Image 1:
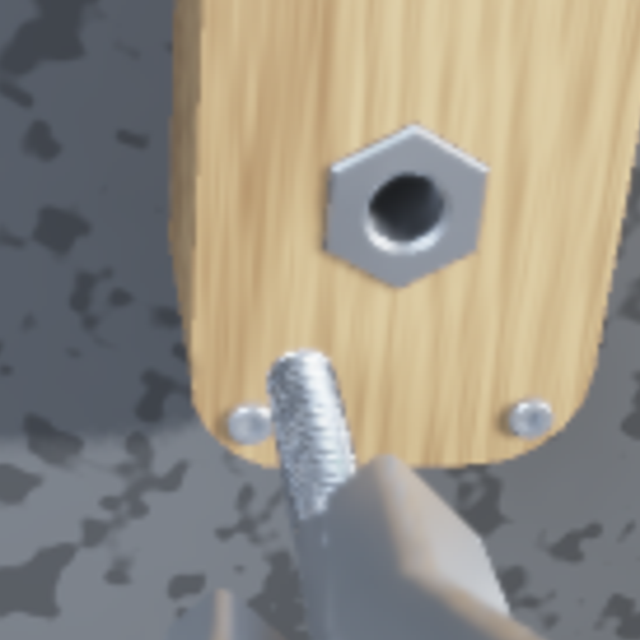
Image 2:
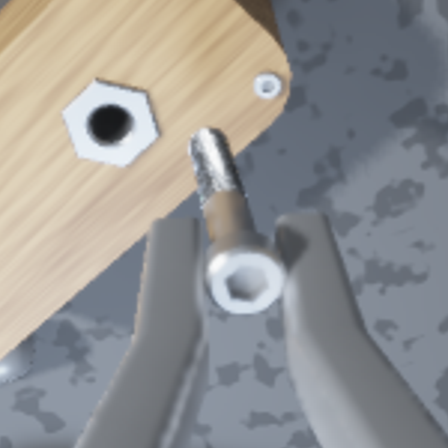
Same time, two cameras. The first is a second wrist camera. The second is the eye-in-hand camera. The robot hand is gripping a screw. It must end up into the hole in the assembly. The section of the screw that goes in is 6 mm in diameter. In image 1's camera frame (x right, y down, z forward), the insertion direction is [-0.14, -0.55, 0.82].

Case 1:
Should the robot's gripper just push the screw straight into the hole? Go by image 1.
No. Swing the screw's tail end 2.3° to the right and 4.4° nearer to the camera, pivoting on its tip. Move the screw 12.8 mm to the right and 6.8 mm nearer to the camera. Then slide it straight in.
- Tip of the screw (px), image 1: [300, 377]
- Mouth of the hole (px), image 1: [407, 212]
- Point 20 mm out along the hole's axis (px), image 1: [457, 329]
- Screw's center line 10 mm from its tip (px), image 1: [315, 452]
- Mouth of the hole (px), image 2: [110, 125]
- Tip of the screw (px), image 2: [208, 144]
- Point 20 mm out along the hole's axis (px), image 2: [105, 191]
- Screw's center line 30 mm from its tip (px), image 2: [236, 247]
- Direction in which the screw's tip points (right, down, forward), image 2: [-0.08, -0.46, 0.88]
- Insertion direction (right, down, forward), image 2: [-0.01, -0.51, 0.86]
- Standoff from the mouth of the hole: 8.5 mm
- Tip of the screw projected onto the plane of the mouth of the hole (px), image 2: [206, 118]
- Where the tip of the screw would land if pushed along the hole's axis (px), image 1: [287, 326]

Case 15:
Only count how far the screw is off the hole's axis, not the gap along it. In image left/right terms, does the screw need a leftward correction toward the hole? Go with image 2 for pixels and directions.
Yes

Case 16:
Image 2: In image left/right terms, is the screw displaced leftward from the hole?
No

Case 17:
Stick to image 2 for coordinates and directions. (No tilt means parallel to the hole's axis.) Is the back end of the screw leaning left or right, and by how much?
Right, 3.9°

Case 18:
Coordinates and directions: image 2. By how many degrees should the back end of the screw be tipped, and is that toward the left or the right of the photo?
3.9°, toward the left.

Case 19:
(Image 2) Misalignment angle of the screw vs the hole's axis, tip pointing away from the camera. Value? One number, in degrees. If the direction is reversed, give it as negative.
3.0

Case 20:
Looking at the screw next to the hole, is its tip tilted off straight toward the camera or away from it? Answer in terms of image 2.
Its tip is tilted off away from the camera.
